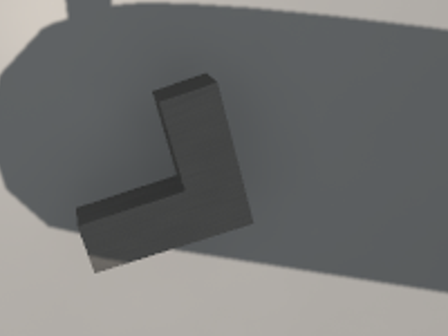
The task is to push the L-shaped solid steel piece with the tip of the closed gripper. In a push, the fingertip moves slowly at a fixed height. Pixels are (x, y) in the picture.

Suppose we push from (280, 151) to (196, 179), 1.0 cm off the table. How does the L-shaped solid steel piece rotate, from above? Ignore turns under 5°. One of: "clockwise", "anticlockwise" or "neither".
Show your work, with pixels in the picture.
In the picture, it goes mostly left.
The center of mass is at (173, 186).
The push's line passes through the center of mass.
Pushing left, through the center of mass, slides it with almost no turn.
Answer: neither
